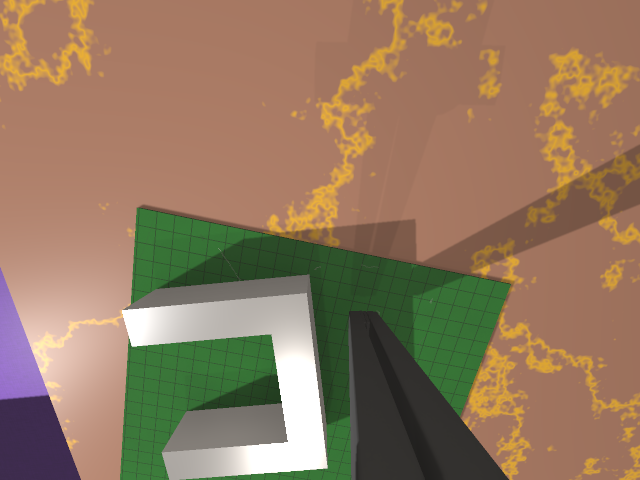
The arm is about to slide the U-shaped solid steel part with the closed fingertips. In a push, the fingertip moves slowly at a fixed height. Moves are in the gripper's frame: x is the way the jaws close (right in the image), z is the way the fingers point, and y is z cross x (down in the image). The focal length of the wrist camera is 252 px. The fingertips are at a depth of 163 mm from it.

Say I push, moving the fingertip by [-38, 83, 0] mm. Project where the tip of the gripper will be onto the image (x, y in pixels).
[301, 423]

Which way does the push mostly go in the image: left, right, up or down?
down

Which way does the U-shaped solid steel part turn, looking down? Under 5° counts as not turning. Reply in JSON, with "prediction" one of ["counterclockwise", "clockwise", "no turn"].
{"prediction": "clockwise"}

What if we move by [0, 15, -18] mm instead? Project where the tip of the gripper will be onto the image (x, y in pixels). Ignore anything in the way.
[365, 357]
